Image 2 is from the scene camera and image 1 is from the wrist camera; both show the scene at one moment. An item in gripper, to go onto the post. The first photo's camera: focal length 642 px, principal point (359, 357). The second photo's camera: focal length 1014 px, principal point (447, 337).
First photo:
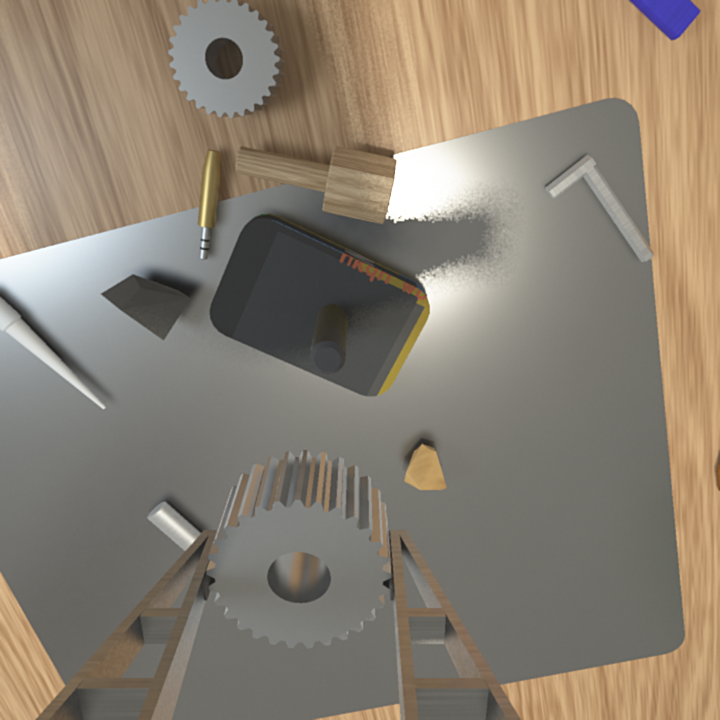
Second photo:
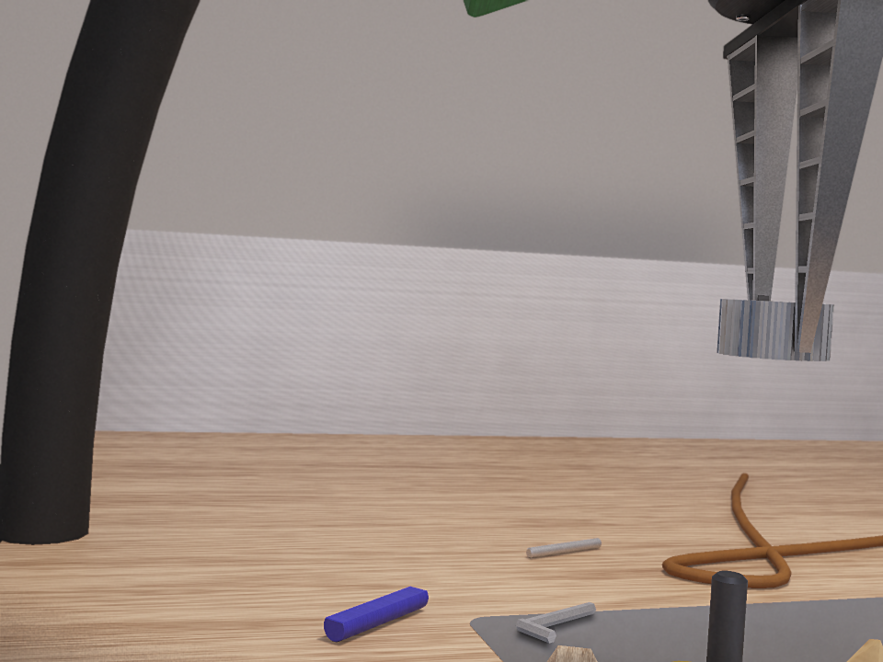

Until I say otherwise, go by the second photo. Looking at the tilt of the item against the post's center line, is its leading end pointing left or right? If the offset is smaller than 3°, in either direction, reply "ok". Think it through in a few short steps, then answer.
Leading end at (772, 356)
10 mm back along its center line: (774, 328)
If it were straight, that would be at (774, 328)
The difference has a component of 0.0 px left
At about 2.97 px/mm, that's 0.0 / 2.97 = 0.0 mm
Its back end leans asin(0.0 / 10) = 0° that way
=> ok

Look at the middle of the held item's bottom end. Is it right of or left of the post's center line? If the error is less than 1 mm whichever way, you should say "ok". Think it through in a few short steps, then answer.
Leading end at (772, 356), post at (730, 574)
Gap along the axis ≈ 79.3 mm
Pushed straight on, it lands at (757, 576)
Its miss has a component of 27.6 px right
Scale that way ≈ 2.92 px/mm
Offset = 27.6 / 2.92 = 9.5 mm
=> right
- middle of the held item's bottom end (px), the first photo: (306, 521)
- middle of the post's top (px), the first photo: (327, 359)
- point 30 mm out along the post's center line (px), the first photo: (322, 396)
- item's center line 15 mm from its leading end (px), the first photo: (300, 563)
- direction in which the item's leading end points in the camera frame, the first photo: [0.00, -0.37, 0.93]
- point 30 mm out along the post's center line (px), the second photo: (735, 491)
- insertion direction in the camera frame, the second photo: [-0.05, 1.00, 0.05]
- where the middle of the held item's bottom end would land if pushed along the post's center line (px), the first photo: (323, 384)
